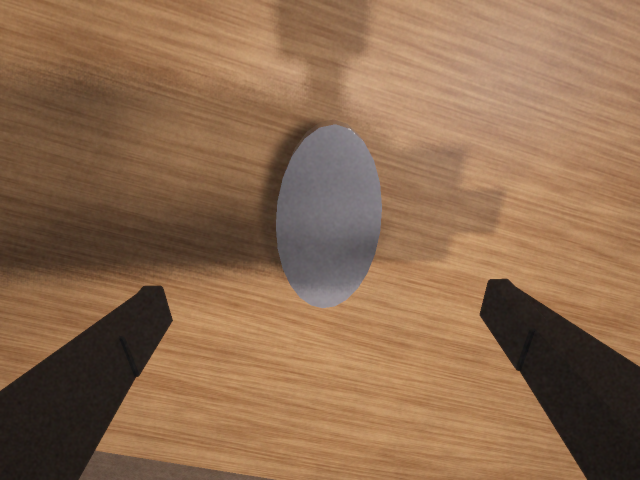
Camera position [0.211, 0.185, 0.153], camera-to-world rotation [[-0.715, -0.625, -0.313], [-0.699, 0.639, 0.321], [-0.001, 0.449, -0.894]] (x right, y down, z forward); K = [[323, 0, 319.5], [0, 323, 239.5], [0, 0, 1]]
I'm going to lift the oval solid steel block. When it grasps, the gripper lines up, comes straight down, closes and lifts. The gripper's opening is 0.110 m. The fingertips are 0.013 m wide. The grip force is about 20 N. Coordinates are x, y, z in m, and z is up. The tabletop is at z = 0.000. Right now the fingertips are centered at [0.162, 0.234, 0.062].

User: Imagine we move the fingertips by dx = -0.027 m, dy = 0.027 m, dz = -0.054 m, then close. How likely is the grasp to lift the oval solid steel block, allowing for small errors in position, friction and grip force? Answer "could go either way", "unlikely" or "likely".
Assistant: unlikely

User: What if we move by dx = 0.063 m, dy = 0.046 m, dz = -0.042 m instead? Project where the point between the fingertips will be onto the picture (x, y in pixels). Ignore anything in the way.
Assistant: [153, 222]

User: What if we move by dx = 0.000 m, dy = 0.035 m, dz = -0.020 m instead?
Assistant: [268, 318]

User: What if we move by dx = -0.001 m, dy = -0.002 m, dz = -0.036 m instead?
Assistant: [328, 249]

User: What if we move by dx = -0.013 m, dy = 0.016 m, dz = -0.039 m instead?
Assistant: [319, 283]
